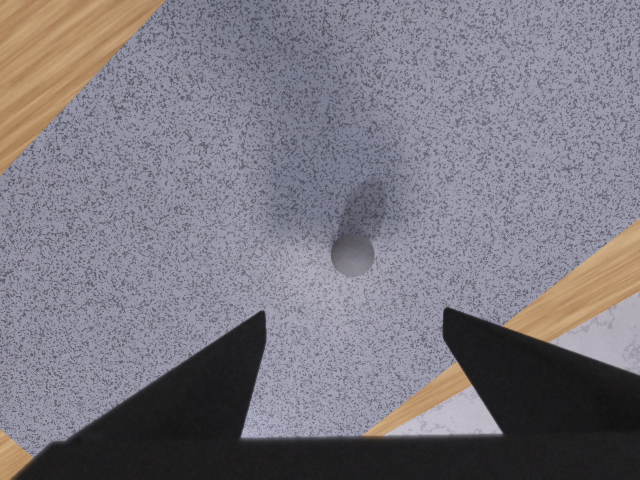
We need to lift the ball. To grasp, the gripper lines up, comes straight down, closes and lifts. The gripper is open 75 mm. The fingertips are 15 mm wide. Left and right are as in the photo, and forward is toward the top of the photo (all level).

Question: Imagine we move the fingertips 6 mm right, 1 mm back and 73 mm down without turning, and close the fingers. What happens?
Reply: The fingers miss it, and close on air.

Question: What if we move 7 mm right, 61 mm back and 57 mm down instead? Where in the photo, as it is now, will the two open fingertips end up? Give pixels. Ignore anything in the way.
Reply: (294, 378) and (412, 376)

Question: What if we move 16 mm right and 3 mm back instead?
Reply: (303, 331) and (480, 328)

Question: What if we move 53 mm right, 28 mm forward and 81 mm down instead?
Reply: (364, 235) and (475, 233)

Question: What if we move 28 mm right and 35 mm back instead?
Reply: (332, 401) and (502, 398)

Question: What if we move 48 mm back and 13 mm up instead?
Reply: (263, 450) and (448, 447)

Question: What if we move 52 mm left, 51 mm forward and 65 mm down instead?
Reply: (196, 202) and (319, 199)

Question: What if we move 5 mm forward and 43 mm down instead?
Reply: (279, 285) and (413, 283)
